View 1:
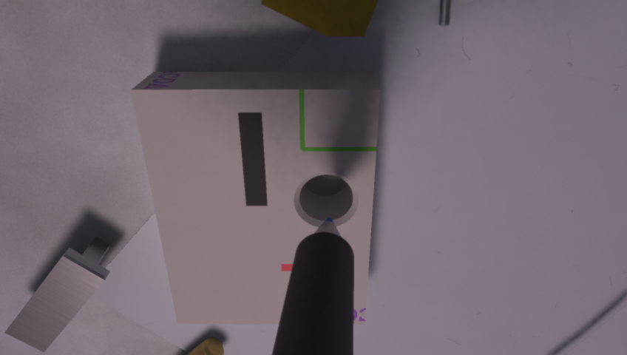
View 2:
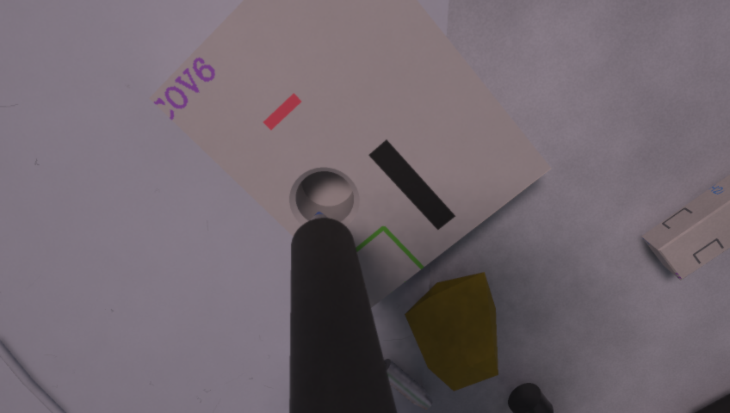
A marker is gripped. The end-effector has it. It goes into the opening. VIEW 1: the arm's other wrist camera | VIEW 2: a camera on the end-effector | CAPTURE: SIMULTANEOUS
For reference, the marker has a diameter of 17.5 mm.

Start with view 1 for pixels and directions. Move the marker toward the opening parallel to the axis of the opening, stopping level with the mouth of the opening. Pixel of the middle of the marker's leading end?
[328, 202]
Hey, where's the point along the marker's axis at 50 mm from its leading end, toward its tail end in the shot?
[317, 317]
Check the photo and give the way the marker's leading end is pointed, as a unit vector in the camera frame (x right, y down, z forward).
[0.09, -0.39, 0.92]
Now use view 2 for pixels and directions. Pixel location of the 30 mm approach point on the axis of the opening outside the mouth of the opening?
[317, 238]
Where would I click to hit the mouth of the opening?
[324, 201]
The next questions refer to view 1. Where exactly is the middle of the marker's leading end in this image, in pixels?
[329, 219]
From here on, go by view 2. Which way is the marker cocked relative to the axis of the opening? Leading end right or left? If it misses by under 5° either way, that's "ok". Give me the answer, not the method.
left
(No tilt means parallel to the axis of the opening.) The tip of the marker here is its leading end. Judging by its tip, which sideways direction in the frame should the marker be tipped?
Right
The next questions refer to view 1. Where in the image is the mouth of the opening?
[326, 201]
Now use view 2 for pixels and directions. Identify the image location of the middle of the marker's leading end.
[319, 214]
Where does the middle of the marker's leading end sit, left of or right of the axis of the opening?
left
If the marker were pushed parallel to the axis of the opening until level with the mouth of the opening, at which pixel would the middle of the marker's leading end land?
[321, 201]
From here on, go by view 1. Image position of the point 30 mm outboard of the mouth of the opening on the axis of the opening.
[327, 251]
